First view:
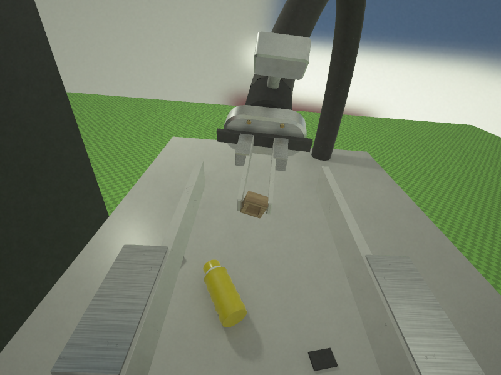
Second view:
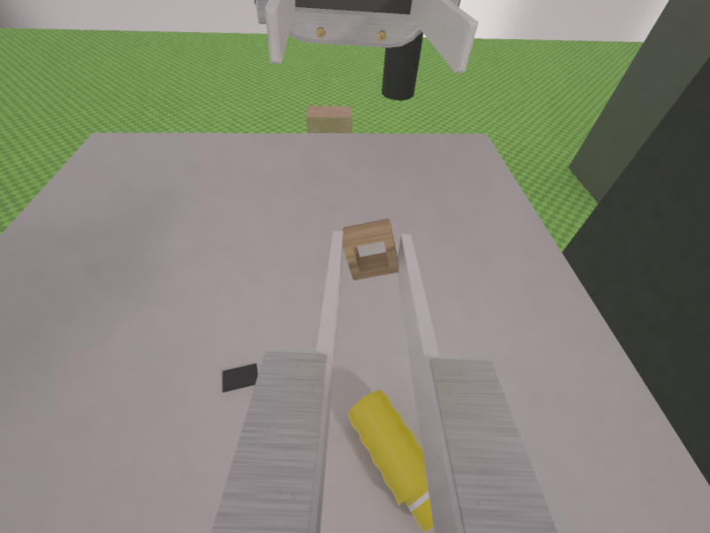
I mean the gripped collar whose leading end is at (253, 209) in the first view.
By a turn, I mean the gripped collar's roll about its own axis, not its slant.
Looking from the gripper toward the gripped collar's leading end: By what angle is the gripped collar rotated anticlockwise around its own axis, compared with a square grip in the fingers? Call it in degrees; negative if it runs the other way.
16

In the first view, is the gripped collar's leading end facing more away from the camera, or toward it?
toward
